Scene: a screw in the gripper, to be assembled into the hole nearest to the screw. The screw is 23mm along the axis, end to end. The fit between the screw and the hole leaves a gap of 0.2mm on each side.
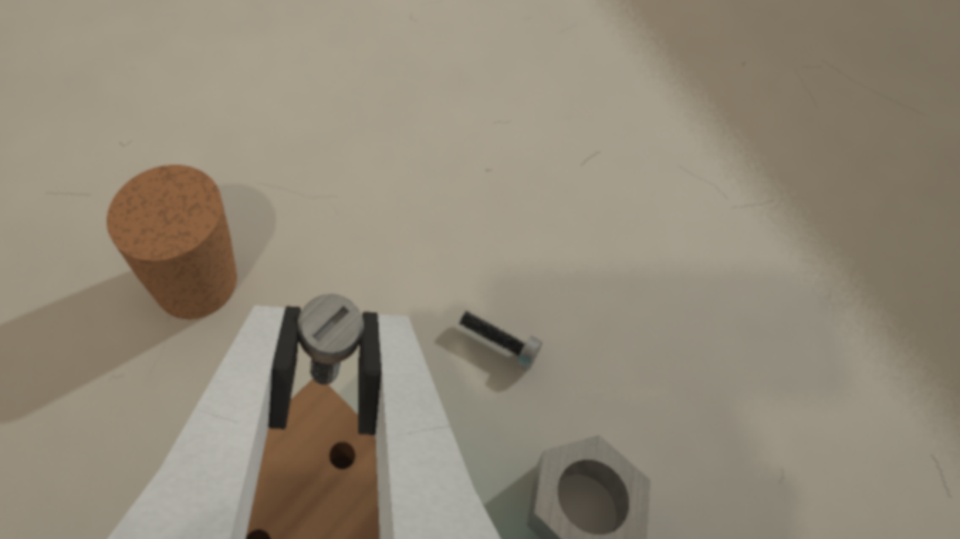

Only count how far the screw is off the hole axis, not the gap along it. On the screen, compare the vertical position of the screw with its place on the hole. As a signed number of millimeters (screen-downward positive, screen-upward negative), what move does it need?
+6.0 mm
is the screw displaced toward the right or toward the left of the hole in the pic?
toward the left
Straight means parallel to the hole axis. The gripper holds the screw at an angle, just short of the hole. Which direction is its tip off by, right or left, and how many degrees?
Left, 2.8 degrees
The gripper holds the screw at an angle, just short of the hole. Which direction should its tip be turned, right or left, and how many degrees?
Right, 2.8 degrees
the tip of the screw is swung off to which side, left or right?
left
